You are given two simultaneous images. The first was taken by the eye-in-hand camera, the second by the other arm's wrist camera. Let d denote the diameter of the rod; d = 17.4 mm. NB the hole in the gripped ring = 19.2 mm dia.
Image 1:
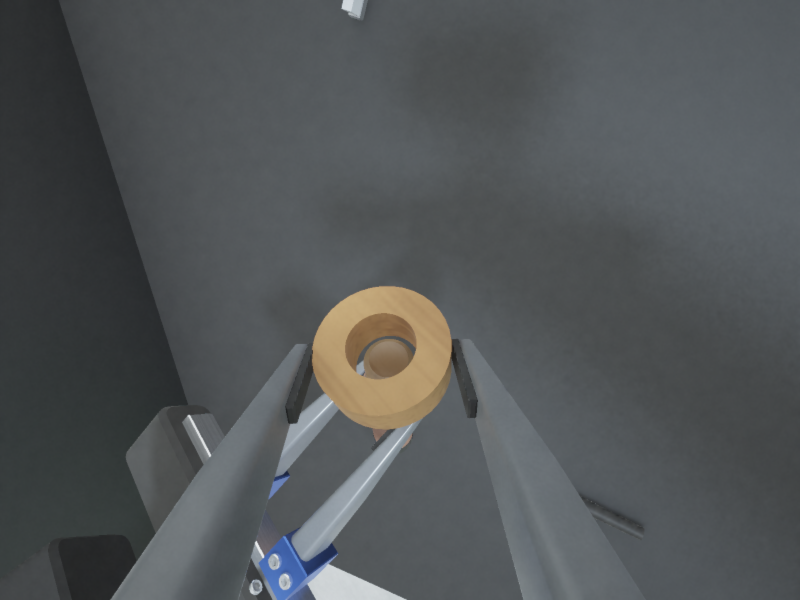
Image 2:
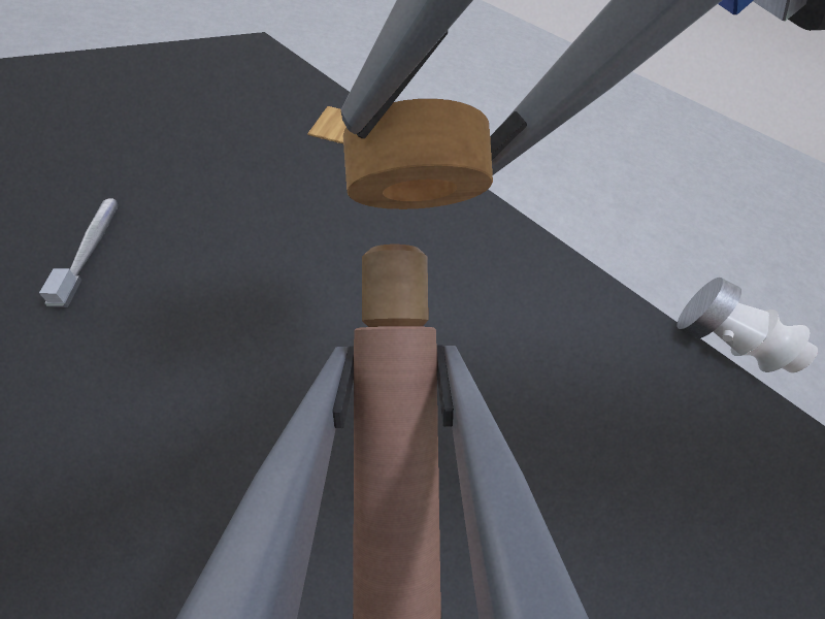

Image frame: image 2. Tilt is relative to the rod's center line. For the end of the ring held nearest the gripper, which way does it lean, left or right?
left
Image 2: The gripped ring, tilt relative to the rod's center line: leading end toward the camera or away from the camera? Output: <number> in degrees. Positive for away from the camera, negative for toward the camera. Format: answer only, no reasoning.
6
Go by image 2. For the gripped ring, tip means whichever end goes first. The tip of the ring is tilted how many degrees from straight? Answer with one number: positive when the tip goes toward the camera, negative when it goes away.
-6°
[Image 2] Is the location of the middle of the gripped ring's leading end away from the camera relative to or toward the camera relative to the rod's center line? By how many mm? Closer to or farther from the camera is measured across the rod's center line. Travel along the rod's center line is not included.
5 mm toward
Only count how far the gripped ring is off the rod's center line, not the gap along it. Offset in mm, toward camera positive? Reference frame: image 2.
5 mm
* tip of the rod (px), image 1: (388, 358)
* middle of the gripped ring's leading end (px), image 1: (388, 364)
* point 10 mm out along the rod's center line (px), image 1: (387, 345)
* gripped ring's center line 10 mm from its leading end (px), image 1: (382, 350)
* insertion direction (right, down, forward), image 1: [0.00, 0.55, 0.83]
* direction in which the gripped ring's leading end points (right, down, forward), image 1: [0.12, 0.53, 0.84]
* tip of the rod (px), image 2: (394, 250)
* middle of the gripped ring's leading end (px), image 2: (419, 191)
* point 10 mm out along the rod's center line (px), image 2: (394, 214)
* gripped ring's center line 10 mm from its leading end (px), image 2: (417, 152)
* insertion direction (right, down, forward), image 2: [0.01, 1.00, -0.09]
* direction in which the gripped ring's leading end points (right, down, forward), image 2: [0.07, 1.00, 0.02]
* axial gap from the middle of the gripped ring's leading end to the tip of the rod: 14 mm
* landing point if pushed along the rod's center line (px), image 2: (420, 245)
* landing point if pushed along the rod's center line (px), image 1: (389, 382)
